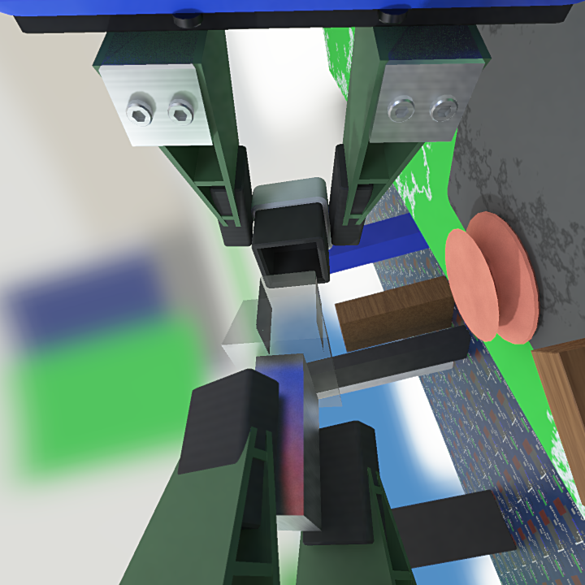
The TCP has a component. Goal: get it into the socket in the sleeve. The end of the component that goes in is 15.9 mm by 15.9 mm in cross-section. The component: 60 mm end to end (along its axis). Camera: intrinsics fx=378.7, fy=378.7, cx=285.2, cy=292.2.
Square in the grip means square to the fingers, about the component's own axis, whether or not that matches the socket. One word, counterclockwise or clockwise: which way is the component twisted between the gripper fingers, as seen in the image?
clockwise
